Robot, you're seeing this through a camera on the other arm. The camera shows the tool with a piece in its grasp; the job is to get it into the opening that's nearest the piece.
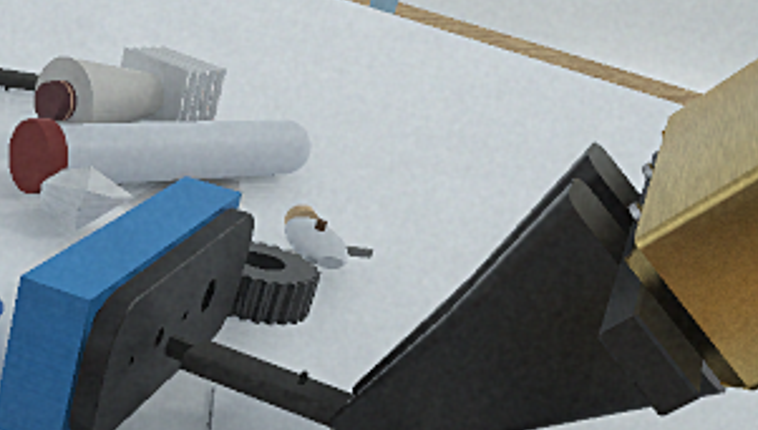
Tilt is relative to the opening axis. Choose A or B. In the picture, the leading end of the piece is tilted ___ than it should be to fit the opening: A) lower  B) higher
B
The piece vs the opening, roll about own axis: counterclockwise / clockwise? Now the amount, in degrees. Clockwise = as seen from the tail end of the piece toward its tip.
Unclear from this view: somewhere between 29° clockwise and 20° counterclockwise. A closer look or another angle would help.
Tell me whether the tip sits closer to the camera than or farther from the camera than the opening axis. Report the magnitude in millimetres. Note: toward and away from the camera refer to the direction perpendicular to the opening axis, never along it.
Hard to tell from this view: somewhere between 3.0 mm closer and 7.0 mm farther. A closer look or another angle would help.
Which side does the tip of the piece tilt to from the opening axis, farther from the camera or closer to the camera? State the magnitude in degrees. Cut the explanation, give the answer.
Farther, 3°
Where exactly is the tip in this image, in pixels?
[169, 344]
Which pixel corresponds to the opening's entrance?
[159, 337]
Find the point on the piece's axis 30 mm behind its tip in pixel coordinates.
[293, 391]
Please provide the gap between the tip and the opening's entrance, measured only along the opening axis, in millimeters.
1.9 mm
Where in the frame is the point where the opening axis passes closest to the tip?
[167, 340]
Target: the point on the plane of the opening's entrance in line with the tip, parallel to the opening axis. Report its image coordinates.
[161, 341]
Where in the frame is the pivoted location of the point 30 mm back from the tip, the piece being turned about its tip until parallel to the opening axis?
[295, 388]
